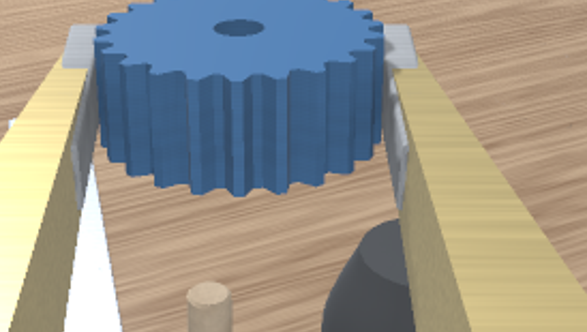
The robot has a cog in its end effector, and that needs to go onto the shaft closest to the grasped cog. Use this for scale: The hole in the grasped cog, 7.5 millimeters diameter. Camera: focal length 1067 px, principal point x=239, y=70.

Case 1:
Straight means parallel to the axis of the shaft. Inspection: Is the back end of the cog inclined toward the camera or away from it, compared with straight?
The back end is inclined 3° away from the camera.
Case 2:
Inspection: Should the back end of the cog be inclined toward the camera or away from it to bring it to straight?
The back end should be inclined 3° toward the camera.
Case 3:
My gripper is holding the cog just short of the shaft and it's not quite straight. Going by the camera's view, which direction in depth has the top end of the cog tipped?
Away from the camera
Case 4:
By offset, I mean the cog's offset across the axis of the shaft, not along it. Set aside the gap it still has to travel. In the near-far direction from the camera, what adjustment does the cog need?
Move it nearer the camera.
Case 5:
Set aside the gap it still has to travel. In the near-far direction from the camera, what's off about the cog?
It's too far from the camera.
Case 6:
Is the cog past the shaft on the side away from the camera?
Yes
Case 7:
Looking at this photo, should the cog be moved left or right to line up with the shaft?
It should be moved left.
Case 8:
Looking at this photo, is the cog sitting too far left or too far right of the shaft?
It's sitting too far right.
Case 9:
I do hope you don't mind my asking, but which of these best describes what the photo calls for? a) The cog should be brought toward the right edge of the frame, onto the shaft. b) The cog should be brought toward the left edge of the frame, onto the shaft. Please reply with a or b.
b
